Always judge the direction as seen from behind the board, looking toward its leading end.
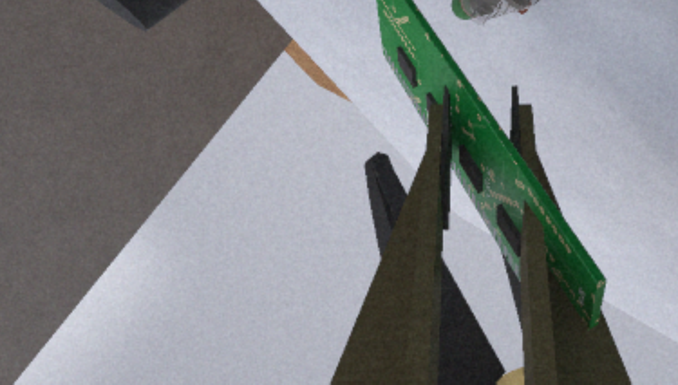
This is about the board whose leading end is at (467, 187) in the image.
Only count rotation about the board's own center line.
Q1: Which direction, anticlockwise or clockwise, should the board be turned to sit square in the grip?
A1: clockwise
